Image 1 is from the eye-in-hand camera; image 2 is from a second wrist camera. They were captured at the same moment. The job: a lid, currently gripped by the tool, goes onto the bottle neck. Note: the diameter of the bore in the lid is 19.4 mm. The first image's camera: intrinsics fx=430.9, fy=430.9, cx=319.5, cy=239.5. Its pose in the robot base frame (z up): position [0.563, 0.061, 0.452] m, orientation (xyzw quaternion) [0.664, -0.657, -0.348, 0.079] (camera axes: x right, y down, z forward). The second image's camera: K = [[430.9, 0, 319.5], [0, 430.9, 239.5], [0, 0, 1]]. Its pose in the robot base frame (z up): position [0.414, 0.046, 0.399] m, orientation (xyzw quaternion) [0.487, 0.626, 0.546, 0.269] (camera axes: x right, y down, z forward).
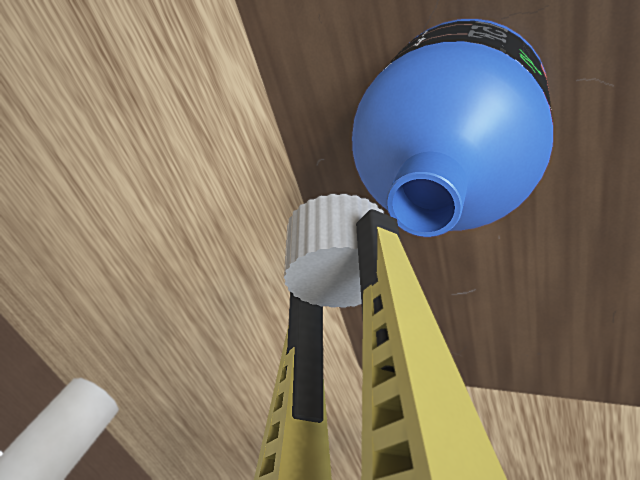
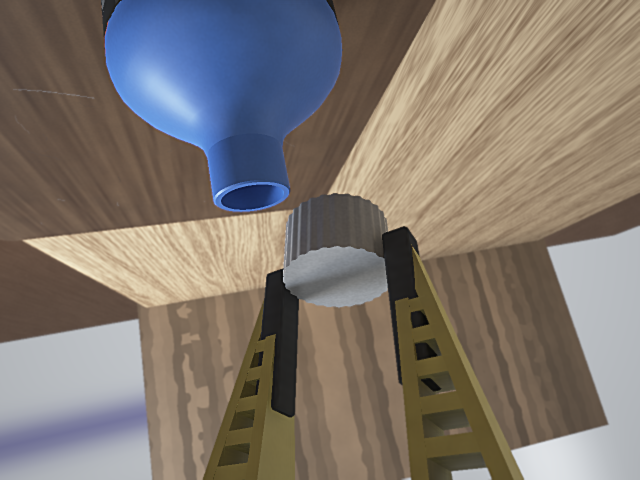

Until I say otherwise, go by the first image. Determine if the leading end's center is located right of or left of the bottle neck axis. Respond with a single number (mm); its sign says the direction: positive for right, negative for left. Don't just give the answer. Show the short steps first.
Leading end at (337, 229), bottle neck at (422, 206)
Gap along the axis ≈ 10.0 mm
Pushed straight on, it lands at (349, 208)
Its miss has a component of 64.7 px left
Scale that way ≈ 3.94 px/mm
Offset = 64.7 / 3.94 = 16.4 mm
Final answer: -16.4
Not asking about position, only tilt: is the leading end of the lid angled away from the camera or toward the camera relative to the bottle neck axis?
toward
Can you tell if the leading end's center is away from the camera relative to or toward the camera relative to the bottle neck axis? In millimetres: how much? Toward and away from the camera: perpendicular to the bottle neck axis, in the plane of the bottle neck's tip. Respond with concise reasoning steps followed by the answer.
The first image: leading end at (337, 229), bottle neck at (422, 206)
The second image: leading end at (336, 228), bottle neck at (252, 197)
Let g be the gap along the axis, d the offset away from the first image's camera, and s the offset to the right in the first image
s ≈ -16.4 mm
In the first image it looks 11.7 mm out along the axis: 0.53 g + 0.84 d + 0.12 s = 11.7
In the second image it looks 10.5 mm out along the axis: 0.93 g - 0.28 d - 0.25 s = 10.5
Solving: g = 9.9 mm, d = 10.0 mm
Final answer: away, 10.0 mm
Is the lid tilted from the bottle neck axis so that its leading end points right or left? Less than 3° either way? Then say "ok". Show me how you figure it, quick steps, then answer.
Leading end at (337, 229)
10 mm back along its center line: (338, 262)
If it were straight, that would be at (323, 252)
The difference has a component of 17.5 px right
At about 4.31 px/mm, that's 17.5 / 4.31 = 4.1 mm
Its back end leans asin(4.1 / 10) = 24° that way, so its leading end points left
Final answer: left
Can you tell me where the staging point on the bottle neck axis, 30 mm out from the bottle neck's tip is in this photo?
(394, 284)
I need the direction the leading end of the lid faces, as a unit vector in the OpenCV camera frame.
[0.00, -0.78, 0.62]
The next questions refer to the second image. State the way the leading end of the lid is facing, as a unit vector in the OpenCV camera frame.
[0.00, -0.78, 0.62]
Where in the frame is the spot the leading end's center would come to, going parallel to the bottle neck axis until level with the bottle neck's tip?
(328, 191)
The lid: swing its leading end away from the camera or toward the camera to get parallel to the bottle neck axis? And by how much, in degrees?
toward, 23°
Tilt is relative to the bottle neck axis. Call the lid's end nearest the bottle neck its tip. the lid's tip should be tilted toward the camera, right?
yes
